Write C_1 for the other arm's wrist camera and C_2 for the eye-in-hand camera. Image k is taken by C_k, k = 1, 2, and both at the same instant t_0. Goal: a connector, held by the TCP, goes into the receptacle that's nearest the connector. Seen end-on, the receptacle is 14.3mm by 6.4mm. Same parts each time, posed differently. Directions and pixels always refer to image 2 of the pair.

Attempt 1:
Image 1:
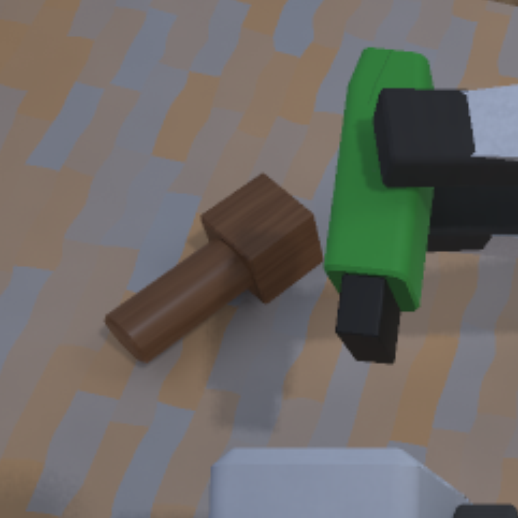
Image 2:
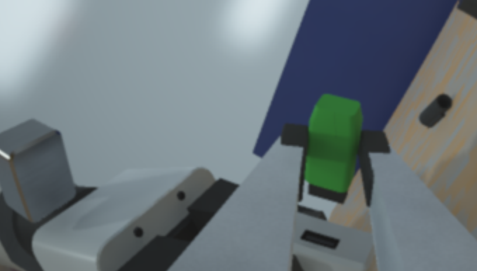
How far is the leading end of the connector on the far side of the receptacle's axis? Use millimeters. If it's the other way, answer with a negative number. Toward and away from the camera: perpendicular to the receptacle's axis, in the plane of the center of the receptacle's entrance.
+5.4

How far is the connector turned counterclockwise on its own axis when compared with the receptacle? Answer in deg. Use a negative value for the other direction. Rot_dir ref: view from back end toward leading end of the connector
+2

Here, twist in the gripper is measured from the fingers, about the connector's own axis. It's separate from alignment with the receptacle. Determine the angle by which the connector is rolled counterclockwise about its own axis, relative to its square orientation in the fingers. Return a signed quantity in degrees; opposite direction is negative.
-17

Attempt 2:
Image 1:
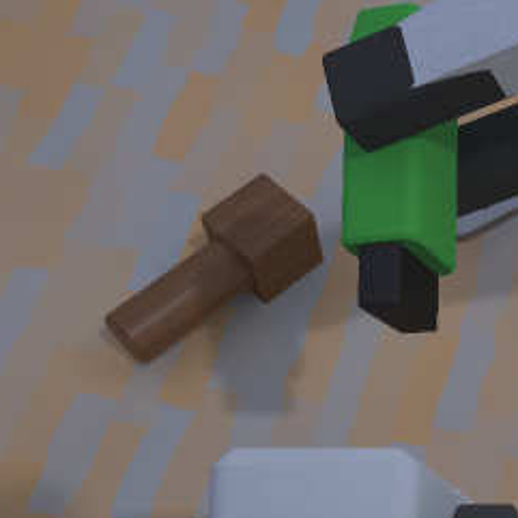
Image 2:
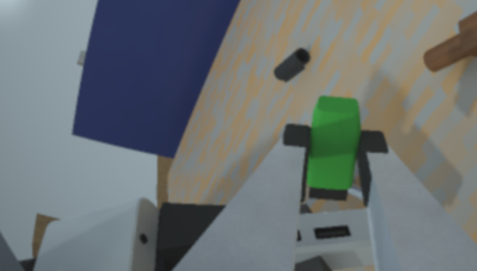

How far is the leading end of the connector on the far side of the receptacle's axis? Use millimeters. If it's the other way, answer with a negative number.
-0.8

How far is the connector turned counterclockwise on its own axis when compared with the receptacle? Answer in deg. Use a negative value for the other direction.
-13

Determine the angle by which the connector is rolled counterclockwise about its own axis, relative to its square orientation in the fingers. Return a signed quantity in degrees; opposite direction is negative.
0

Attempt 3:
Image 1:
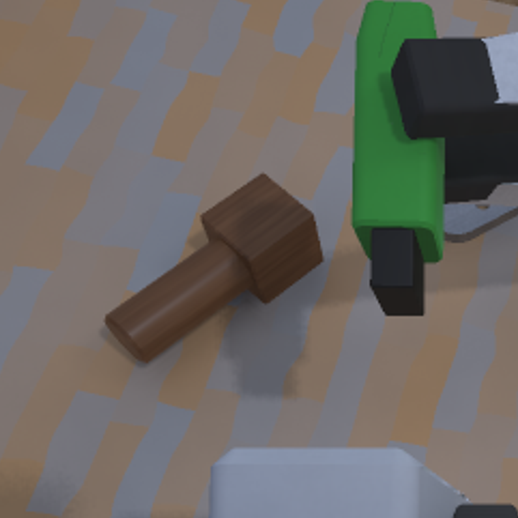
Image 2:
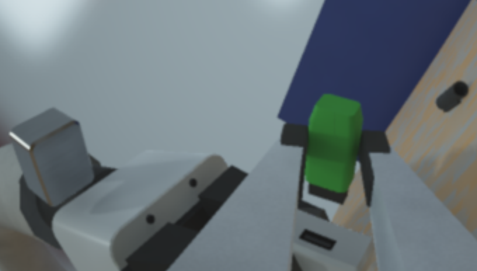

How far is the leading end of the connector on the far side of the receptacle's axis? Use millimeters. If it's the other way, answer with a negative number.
+0.9

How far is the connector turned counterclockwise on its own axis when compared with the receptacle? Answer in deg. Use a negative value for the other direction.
+3

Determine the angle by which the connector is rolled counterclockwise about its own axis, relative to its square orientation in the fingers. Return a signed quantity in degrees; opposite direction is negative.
-20

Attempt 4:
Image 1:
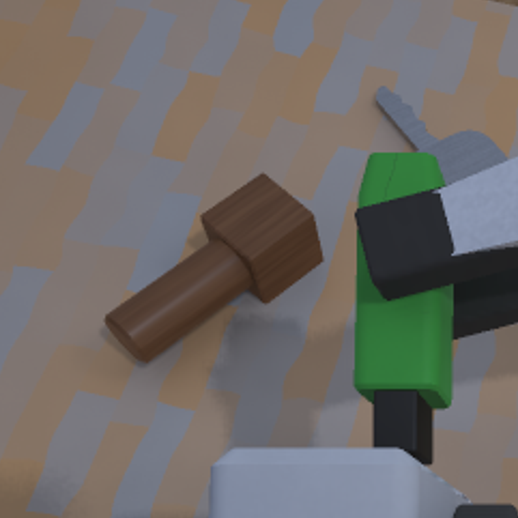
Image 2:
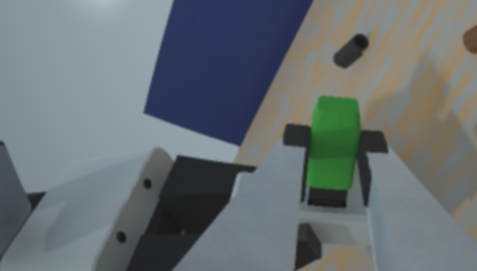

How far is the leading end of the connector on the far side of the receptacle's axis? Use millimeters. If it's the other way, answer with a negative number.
0.0

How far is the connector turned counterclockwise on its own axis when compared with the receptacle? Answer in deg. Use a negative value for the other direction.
0

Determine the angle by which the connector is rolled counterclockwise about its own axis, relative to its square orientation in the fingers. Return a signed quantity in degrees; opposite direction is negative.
0
